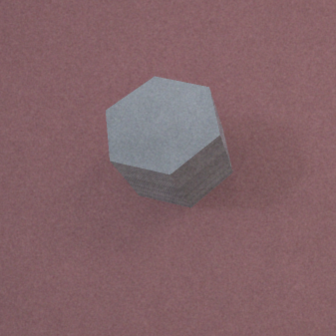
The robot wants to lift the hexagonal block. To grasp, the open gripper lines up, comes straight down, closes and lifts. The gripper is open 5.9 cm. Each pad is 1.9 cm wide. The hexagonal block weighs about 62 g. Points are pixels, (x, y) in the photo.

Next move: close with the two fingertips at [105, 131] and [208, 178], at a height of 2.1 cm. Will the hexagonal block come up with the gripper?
Yes.
